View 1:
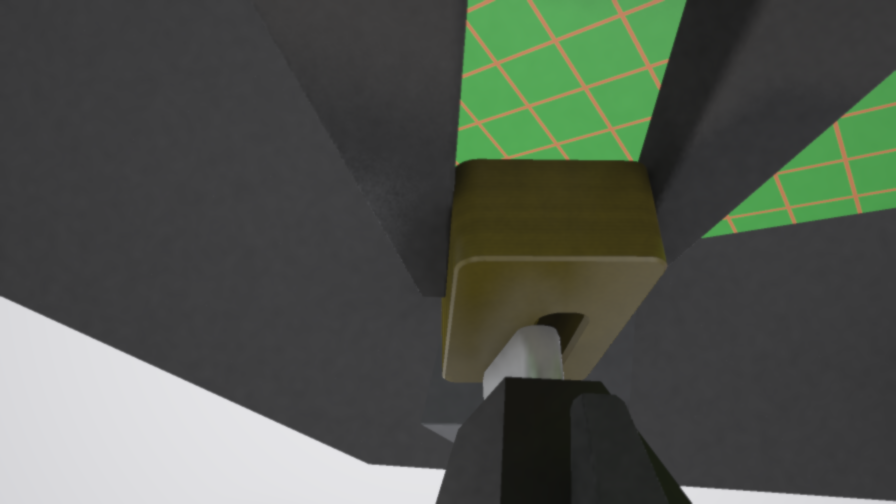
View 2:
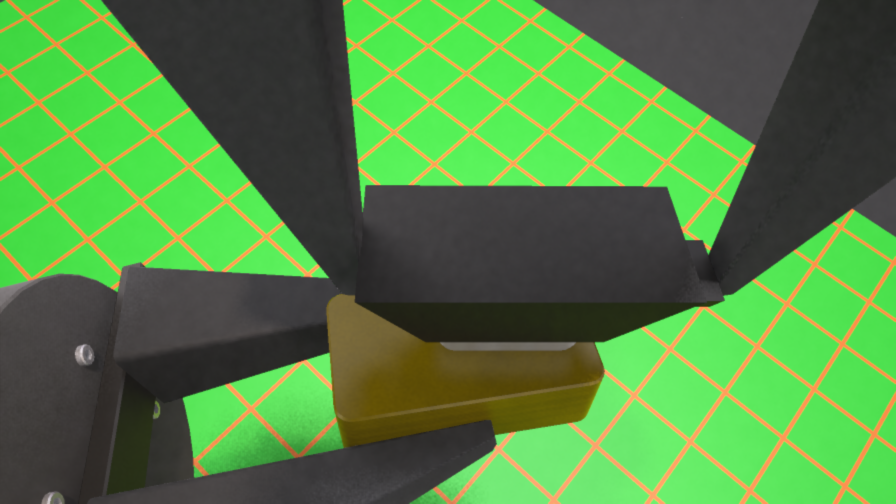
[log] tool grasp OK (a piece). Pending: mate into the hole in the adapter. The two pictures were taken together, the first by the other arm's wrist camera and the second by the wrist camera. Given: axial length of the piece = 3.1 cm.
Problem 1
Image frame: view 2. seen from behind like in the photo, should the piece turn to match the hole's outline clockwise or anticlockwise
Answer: anticlockwise
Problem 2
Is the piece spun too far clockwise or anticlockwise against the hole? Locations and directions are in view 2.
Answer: clockwise
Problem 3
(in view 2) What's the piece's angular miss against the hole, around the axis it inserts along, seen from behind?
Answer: 9 degrees clockwise
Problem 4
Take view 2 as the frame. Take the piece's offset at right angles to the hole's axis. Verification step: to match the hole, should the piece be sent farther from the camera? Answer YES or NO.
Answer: YES
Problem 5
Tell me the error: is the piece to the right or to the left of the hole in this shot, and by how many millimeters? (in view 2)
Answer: To the right, 5 millimeters
